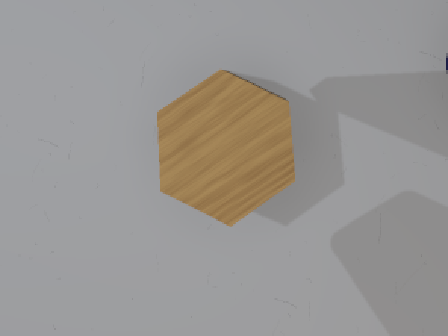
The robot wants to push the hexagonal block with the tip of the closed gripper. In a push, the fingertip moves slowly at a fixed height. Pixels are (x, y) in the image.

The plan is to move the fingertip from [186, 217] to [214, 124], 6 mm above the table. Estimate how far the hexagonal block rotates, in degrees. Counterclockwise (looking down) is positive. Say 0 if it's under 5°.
-35
